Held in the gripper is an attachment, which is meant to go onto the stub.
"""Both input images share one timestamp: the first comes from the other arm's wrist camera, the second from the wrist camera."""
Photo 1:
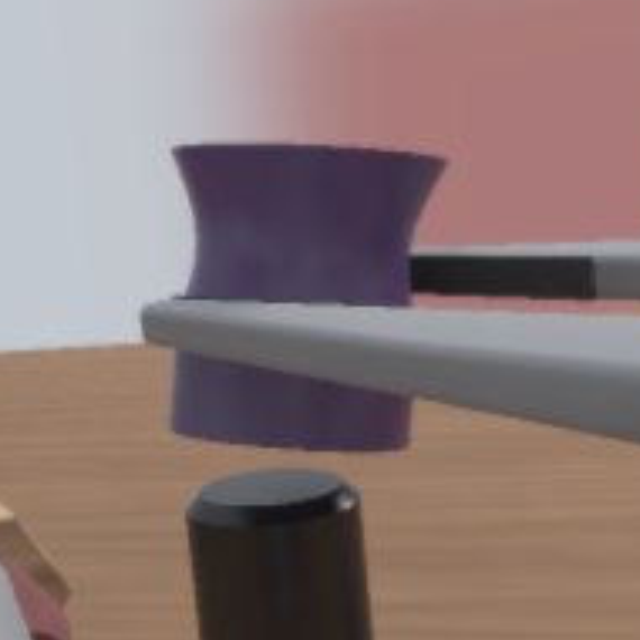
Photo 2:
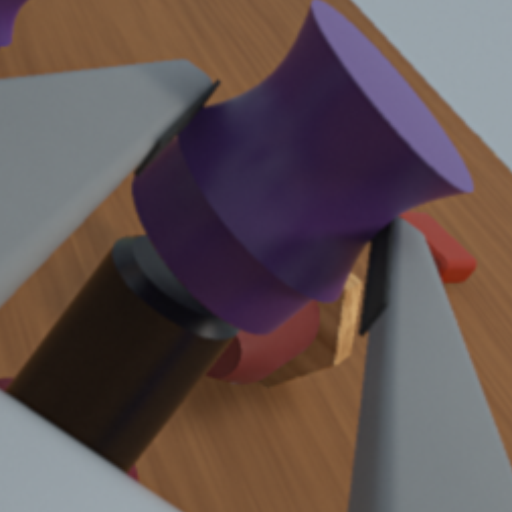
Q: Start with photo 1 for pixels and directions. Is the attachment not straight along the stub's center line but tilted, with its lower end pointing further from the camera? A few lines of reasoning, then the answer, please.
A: If it were straight, the attachment would be seen about 77° from end-on
It's seen about 85° from end-on
Its back end leans 85 - 77 = 8° further from the camera, so its lower end points nearer to the camera
Answer: No
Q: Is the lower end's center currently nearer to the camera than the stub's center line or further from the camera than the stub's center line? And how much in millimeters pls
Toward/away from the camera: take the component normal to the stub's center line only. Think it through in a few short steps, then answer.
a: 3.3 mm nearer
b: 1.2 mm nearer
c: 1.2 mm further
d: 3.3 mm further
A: Photo 1: lower end at (287, 438), stub at (269, 486)
Photo 2: lower end at (207, 249), stub at (186, 275)
Let g be the gap along the axis, d the offset away from photo 1's camera, and s the offset to the right in photo 1
s ≈ 2.8 mm
In photo 1 it looks 5.7 mm out along the axis: 0.97 g + 0.25 d = 5.7
In photo 2 it looks 0.2 mm across the axis (right is positive): 0.61 d + 0.79 s = 0.2
Solving: g = 6.7 mm, d = -3.3 mm
Answer: a
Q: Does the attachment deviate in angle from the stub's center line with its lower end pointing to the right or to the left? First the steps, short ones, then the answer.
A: Lower end at (287, 438)
30 mm back along its center line: (305, 193)
If it were straight, that would be at (263, 195)
The difference has a component of 42.7 px to the right
At about 8.38 px/mm, that's 42.7 / 8.38 = 5.1 mm
Its back end leans asin(5.1 / 30) = 10° that way, so its lower end points to the left
Answer: Left
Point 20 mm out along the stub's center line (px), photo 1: (253, 331)
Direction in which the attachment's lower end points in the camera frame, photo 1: [-0.06, 1.00, 0.08]
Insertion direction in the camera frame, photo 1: [0.13, 0.97, 0.18]
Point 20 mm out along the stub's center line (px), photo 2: (267, 170)
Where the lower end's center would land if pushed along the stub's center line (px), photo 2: (179, 286)
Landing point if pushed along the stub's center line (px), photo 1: (293, 491)
